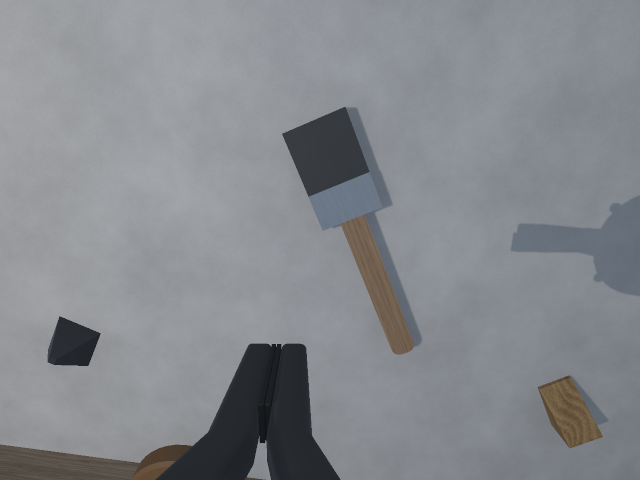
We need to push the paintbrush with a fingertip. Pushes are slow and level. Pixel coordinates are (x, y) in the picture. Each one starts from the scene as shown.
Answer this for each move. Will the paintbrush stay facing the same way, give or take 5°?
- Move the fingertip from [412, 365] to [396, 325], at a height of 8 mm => Yes
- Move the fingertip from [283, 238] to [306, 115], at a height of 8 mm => No
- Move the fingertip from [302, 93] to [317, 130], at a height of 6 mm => Yes
